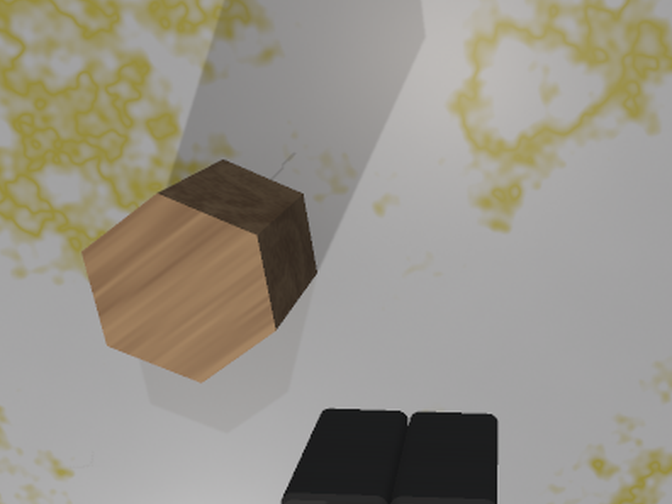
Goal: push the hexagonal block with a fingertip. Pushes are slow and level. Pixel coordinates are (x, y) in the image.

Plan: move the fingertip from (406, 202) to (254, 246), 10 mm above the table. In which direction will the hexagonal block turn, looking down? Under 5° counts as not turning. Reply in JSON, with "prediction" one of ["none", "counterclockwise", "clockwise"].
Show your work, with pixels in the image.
In the image, it goes mostly left.
The center of mass is at (213, 263). Projected to the push's height, it's at (225, 252).
The push's line passes through the center of mass.
Pushing left, through the center of mass, slides it with almost no turn.
Answer: {"prediction": "none"}
